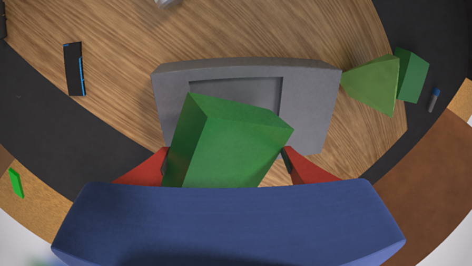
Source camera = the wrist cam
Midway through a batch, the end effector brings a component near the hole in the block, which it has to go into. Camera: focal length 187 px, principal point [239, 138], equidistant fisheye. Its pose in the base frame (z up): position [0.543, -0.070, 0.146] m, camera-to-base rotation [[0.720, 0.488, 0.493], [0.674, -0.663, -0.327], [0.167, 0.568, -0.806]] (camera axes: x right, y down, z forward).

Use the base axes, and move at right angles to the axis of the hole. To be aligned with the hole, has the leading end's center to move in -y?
No
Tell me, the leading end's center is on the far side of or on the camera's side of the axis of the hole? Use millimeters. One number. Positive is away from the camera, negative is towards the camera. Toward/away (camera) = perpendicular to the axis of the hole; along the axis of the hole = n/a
1.2
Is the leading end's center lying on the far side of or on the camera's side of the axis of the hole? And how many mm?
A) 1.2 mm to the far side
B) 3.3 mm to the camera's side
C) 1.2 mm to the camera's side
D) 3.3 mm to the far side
A
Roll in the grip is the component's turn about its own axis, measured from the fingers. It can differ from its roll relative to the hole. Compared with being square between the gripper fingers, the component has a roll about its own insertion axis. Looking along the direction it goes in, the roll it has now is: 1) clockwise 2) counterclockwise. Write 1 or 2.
1
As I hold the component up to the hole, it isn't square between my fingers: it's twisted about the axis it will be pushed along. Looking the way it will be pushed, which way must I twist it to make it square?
Counterclockwise
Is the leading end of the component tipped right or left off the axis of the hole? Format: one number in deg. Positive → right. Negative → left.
-20.4
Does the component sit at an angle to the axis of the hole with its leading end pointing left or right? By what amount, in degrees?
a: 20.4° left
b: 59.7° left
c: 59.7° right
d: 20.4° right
a
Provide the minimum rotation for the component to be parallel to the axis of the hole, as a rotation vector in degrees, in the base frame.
[10, -21, 0]
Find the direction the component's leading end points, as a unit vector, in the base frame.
[-0.35, -0.17, -0.92]
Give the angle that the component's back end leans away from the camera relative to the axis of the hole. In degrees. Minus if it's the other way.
10.6
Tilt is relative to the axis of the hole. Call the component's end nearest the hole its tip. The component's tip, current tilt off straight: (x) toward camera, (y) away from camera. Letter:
x
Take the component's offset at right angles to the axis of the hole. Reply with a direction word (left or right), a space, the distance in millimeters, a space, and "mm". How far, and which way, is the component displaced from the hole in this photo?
left 16.8 mm
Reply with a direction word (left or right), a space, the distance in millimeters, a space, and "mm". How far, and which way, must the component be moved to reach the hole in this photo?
right 16.8 mm
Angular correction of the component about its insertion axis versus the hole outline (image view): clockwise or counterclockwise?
counterclockwise
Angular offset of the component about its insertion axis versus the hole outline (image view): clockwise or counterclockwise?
clockwise
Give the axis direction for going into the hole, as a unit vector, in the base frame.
[0.00, 0.00, -1.00]
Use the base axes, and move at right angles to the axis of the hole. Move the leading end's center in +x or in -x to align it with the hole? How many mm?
9.5 mm +x
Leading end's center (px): [216, 144]
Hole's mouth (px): [237, 120]
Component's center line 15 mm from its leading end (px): [228, 160]
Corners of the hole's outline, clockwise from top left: [188, 81], [283, 76], [274, 150], [199, 157]
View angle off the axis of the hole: 30.7°
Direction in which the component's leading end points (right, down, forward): [-0.52, -0.59, 0.62]
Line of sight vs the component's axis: 48.4°
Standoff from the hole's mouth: 20.8 mm
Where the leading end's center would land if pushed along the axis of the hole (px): [214, 126]
